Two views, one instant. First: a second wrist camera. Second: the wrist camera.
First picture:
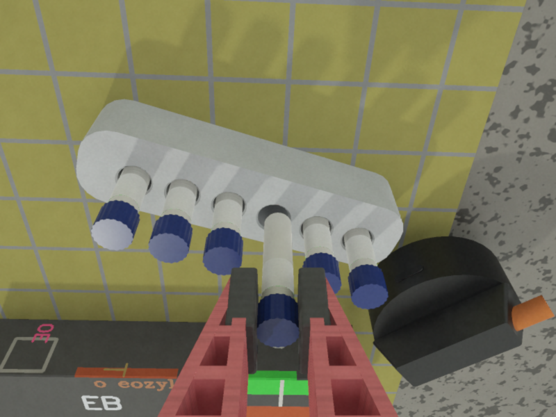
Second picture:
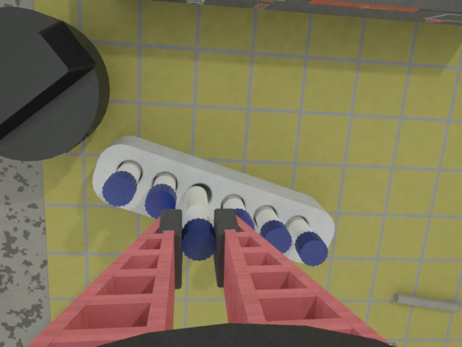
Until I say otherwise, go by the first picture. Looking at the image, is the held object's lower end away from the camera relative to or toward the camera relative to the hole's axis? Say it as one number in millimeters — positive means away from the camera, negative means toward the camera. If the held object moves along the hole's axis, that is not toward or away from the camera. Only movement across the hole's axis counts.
0.7
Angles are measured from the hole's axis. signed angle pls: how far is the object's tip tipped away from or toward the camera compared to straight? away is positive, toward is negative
+2°
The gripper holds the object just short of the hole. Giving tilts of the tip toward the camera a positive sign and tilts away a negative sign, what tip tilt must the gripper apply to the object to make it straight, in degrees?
+2°
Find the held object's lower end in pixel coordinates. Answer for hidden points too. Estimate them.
(277, 222)
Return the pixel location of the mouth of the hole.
(273, 218)
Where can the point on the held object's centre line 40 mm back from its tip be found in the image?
(277, 312)
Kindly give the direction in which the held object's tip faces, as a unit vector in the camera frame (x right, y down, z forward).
[0.00, -0.58, 0.82]
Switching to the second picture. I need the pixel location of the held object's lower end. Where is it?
(196, 195)
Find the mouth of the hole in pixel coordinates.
(199, 195)
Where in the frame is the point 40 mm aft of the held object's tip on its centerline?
(198, 235)
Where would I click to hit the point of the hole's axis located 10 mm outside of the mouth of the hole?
(200, 203)
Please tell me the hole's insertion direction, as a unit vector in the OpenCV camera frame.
[-0.09, -0.25, 0.96]
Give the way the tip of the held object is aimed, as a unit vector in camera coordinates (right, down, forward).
[-0.10, -0.28, 0.95]
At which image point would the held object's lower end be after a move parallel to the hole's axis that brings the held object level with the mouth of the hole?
(196, 194)
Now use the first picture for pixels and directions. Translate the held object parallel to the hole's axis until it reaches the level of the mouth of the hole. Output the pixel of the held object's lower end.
(277, 219)
